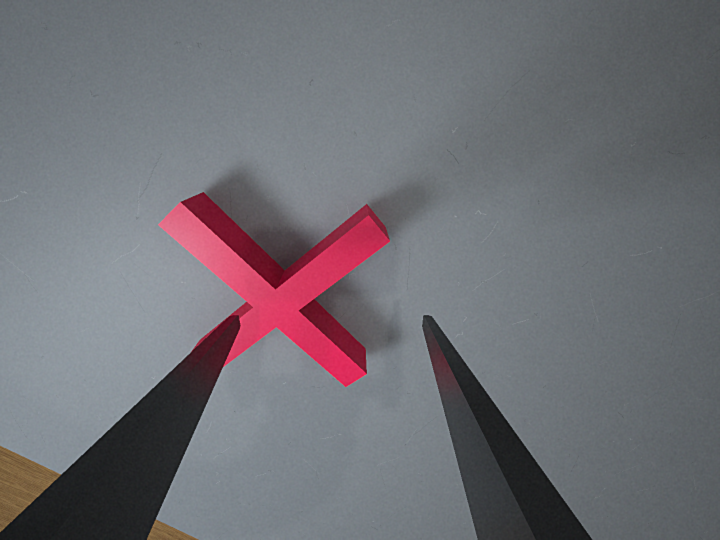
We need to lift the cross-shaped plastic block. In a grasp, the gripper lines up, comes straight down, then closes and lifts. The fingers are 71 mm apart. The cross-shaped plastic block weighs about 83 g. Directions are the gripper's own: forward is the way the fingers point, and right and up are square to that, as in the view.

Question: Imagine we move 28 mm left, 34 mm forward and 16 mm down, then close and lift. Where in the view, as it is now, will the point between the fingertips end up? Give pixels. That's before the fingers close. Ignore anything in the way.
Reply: (282, 308)

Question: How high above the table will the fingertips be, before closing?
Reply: 25 mm

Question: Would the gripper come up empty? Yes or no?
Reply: Yes
